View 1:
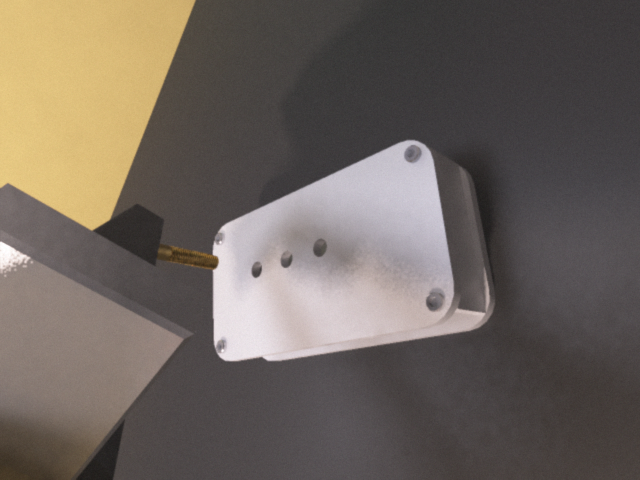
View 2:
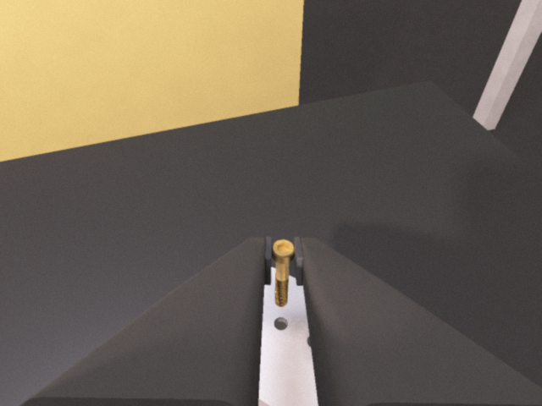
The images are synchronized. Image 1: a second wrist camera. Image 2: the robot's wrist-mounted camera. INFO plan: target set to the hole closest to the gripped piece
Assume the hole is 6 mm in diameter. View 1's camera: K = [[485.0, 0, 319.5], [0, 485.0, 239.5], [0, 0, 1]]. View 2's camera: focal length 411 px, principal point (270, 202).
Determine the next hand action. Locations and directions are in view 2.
It's lined up and straight, so push it straight in.
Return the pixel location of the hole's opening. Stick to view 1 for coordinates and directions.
(256, 269)
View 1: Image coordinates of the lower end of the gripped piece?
(214, 262)
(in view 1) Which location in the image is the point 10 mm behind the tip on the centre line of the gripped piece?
(188, 257)
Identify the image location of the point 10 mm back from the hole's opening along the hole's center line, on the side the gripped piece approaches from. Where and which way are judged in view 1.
(234, 265)
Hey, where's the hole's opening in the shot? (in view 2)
(280, 323)
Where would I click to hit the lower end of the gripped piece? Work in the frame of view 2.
(281, 301)
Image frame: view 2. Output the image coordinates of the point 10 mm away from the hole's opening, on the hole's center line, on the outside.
(281, 311)
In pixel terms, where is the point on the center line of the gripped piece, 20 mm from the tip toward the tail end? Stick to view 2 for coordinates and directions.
(282, 271)
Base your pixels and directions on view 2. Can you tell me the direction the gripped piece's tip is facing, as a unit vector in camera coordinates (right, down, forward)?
[0.00, 0.71, 0.71]
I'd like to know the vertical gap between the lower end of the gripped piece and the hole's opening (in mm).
17.9
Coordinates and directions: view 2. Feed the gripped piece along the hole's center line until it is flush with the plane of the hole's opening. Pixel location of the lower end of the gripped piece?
(280, 323)
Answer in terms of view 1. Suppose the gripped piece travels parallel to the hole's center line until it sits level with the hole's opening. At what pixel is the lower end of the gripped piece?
(256, 269)
